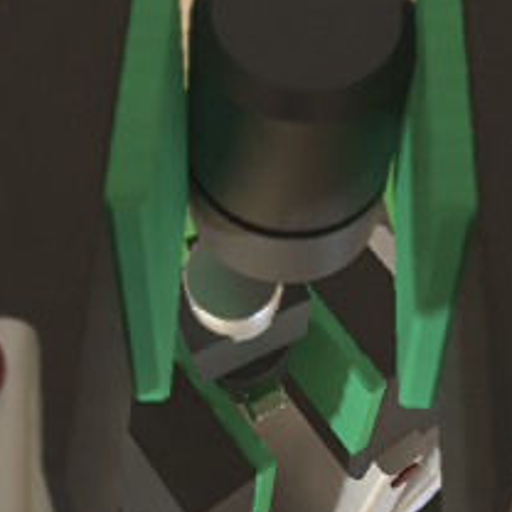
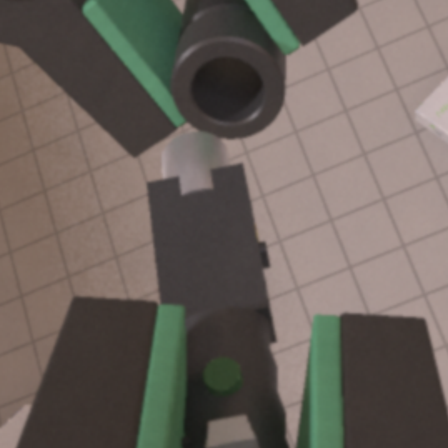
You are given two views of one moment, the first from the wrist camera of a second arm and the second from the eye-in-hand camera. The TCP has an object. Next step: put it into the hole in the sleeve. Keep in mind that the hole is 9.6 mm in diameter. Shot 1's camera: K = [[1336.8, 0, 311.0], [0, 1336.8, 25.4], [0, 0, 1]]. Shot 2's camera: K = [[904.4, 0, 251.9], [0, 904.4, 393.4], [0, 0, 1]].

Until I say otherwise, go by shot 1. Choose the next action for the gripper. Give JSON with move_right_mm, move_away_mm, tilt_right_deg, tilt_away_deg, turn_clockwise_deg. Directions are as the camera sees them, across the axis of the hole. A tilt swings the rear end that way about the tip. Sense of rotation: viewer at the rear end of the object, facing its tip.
{"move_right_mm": 3.5, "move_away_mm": 1.1, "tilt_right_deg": -2, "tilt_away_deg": -15, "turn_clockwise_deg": 0}
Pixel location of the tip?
(232, 273)
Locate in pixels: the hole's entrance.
(284, 196)
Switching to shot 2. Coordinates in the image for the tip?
(194, 155)
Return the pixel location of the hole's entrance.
(227, 92)
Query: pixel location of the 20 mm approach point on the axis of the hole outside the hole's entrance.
(217, 187)
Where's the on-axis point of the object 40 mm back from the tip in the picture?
(238, 443)
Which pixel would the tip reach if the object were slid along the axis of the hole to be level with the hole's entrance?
(202, 100)
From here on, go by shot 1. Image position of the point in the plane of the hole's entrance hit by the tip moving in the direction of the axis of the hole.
(237, 204)
